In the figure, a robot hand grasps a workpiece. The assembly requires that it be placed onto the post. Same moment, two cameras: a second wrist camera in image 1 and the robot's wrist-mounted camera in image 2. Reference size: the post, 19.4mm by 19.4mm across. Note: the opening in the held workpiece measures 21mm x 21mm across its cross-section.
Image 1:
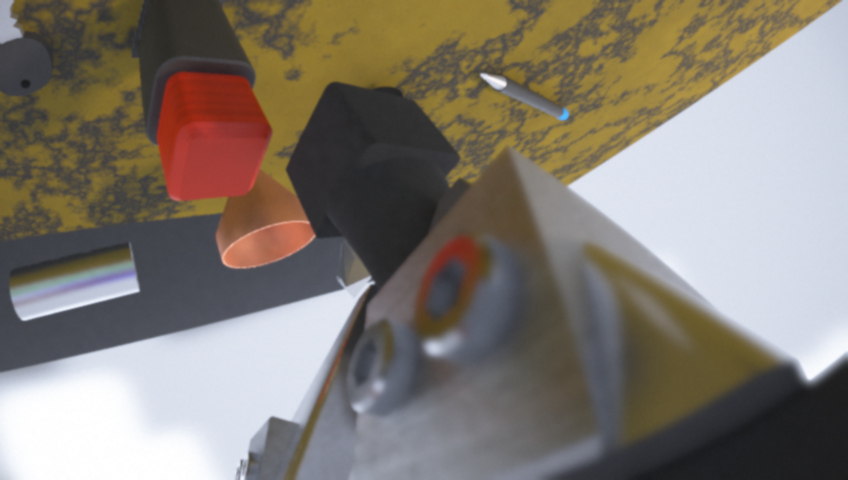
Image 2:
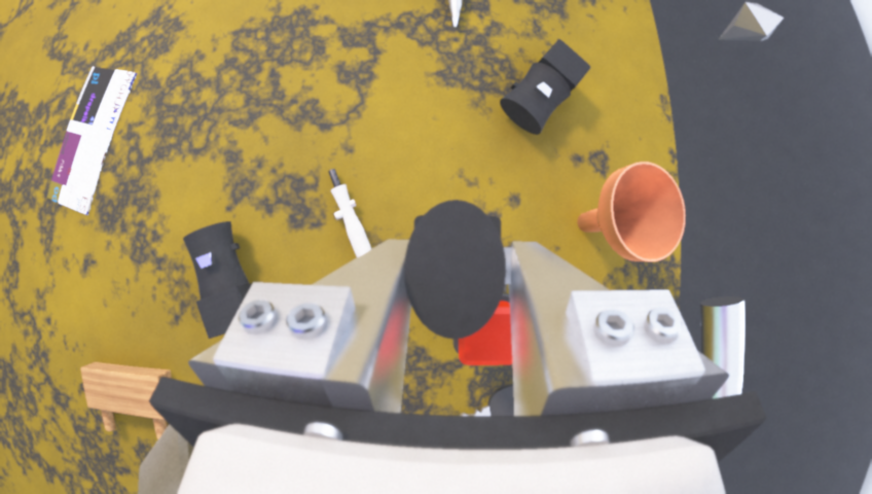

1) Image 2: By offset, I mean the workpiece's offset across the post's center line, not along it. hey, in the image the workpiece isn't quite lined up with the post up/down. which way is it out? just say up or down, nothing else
up
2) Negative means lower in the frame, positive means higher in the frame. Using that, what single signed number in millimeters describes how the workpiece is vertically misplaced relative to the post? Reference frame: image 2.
+26 mm
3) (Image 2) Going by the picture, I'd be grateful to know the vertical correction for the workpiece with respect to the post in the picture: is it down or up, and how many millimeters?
Down, 26 mm
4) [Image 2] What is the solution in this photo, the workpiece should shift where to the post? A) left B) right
B
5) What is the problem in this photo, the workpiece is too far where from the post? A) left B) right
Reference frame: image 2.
A
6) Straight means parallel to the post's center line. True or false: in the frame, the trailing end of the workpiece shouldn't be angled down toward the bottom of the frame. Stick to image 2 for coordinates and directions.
True
